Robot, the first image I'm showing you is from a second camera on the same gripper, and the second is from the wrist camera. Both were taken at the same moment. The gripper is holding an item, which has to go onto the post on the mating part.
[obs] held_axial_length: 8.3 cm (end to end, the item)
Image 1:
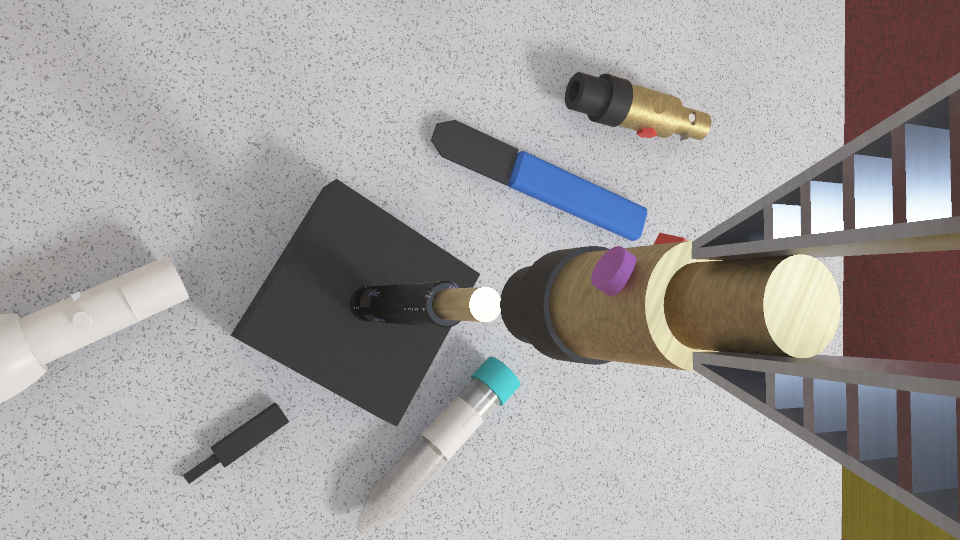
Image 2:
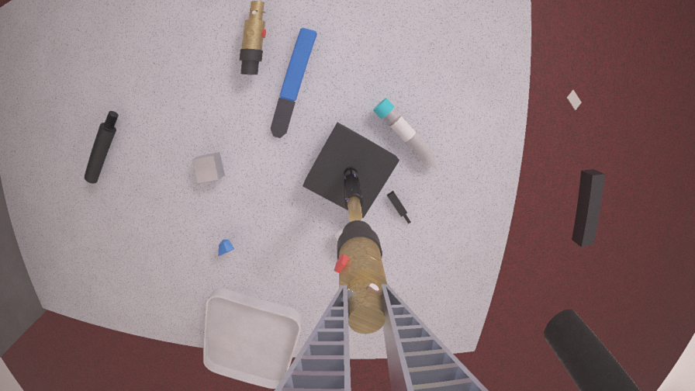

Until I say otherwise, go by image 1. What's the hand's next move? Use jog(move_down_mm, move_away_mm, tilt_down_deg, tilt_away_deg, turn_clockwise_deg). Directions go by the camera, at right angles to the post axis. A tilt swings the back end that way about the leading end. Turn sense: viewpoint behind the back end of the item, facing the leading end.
jog(0.0, 0.0, 0, 0, 0)
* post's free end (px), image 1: (485, 304)
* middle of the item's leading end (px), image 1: (534, 304)
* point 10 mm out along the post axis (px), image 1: (500, 304)
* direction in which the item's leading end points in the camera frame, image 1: [-0.40, 0.04, 0.91]
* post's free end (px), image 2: (355, 216)
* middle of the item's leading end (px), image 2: (357, 234)
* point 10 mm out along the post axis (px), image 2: (356, 221)
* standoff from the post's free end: 29.6 mm
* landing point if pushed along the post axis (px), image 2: (355, 216)
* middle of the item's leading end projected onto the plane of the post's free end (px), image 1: (485, 304)
